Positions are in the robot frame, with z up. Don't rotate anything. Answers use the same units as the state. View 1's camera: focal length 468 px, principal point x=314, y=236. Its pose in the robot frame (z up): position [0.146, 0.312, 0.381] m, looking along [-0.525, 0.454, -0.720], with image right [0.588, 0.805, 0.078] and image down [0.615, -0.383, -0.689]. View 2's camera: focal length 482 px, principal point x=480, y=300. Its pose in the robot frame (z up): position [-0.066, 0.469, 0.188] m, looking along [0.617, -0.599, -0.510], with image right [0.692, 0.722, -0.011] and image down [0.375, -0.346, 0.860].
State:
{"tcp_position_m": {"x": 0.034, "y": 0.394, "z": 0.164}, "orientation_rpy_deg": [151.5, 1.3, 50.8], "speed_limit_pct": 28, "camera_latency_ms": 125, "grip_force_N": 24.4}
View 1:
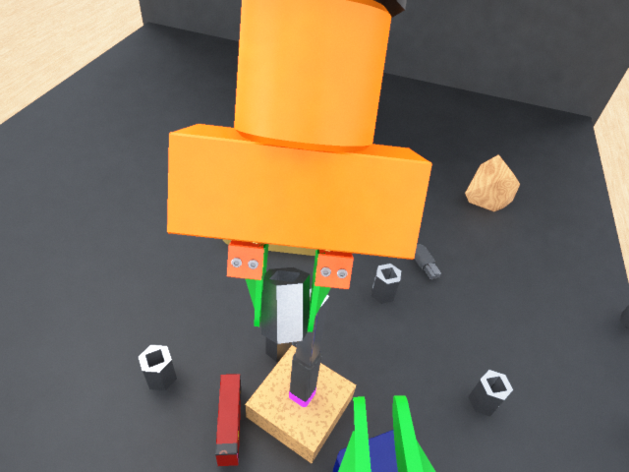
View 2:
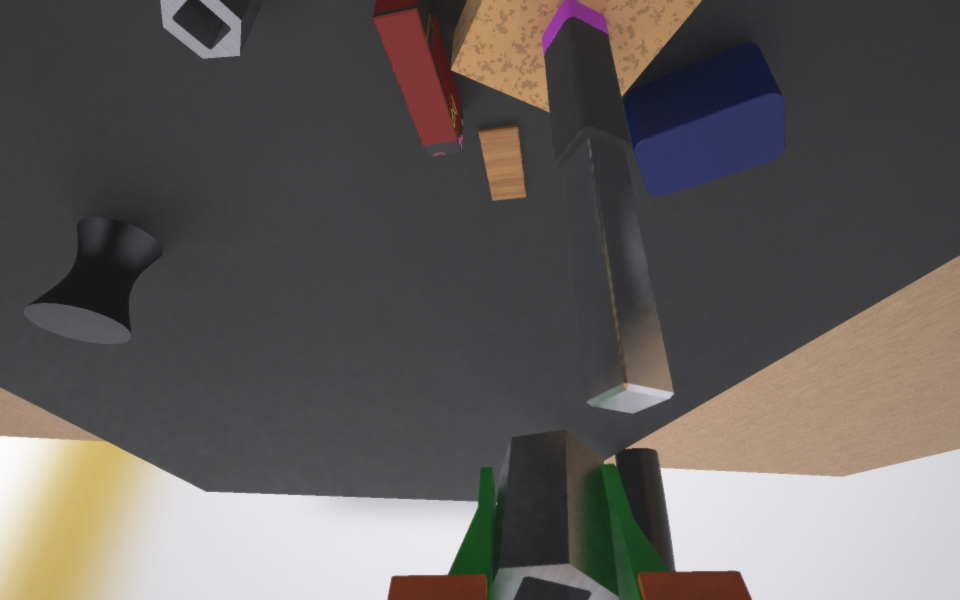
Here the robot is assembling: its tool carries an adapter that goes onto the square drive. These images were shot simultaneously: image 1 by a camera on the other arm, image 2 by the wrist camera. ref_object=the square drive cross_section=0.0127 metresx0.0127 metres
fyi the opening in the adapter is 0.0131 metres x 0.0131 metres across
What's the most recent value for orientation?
[151.5, 1.3, 50.8]
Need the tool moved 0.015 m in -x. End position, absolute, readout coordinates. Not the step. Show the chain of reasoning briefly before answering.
Now at {"x": 0.034, "y": 0.394, "z": 0.164}
Move by {"x": -0.015, "y": 0.000, "z": 0.000}
x: 0.034 - 0.015 = 0.019
y: 0.394 + 0.000 = 0.394
z: 0.164 + 0.000 = 0.164
So: {"x": 0.019, "y": 0.394, "z": 0.164}
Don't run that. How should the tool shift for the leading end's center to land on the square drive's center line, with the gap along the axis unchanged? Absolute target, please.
{"x": 0.020, "y": 0.424, "z": 0.164}
